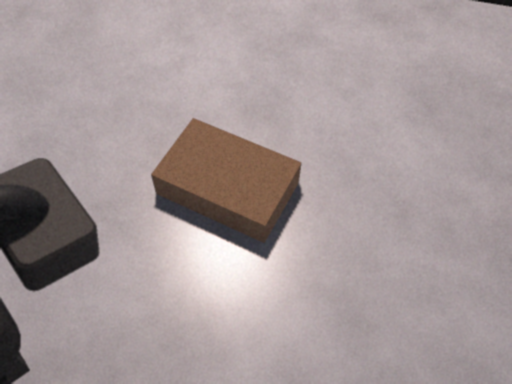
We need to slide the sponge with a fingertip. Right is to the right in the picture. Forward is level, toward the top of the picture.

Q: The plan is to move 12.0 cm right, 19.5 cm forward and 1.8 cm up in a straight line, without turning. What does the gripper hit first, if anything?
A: Nothing
